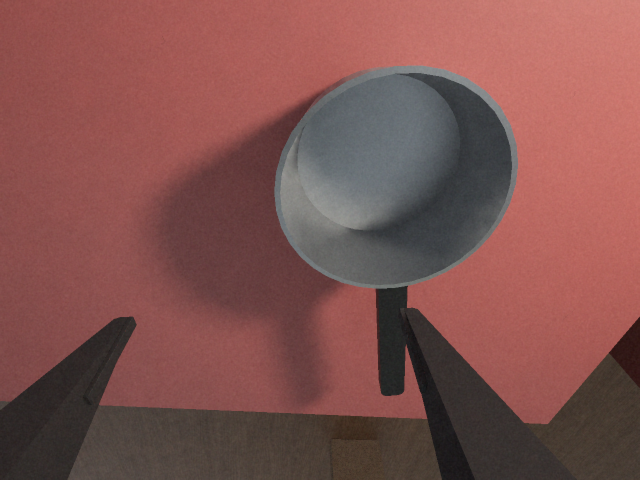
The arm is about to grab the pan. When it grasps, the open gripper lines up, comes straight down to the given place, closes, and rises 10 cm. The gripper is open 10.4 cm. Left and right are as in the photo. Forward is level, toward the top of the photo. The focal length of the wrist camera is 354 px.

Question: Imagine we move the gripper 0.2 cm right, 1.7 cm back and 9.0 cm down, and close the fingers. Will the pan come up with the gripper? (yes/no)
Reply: no

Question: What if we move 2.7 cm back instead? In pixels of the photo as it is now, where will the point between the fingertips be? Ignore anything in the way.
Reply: [272, 359]

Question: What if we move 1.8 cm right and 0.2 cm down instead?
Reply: [313, 310]
